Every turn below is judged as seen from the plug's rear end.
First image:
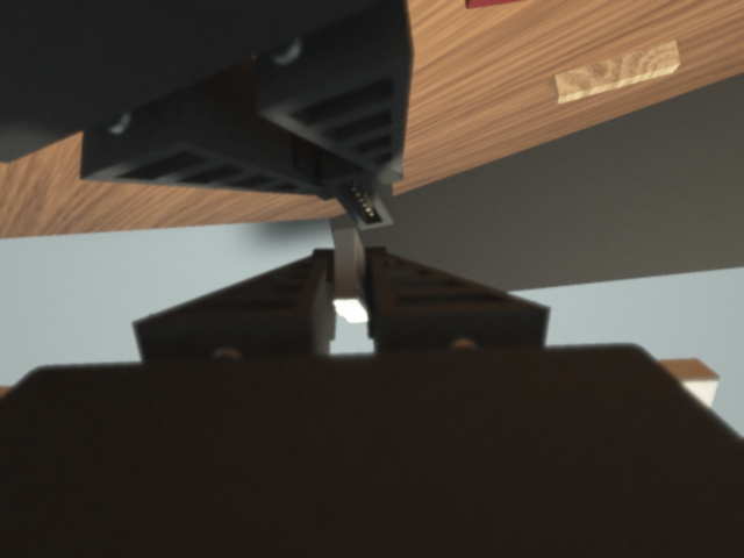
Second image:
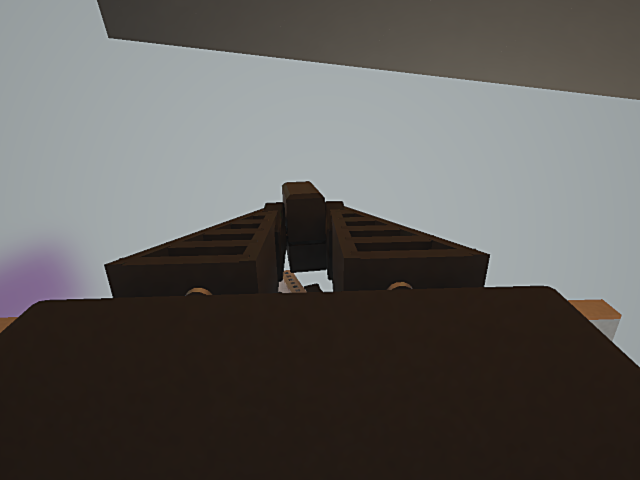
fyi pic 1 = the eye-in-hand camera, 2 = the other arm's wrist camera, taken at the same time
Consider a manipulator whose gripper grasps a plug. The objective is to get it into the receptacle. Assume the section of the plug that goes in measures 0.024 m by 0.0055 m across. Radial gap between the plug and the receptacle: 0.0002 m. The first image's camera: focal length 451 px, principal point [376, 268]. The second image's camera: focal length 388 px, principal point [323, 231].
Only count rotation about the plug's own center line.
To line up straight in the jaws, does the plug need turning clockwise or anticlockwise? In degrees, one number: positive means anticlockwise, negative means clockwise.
-8

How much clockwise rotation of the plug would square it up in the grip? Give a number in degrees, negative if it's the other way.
8
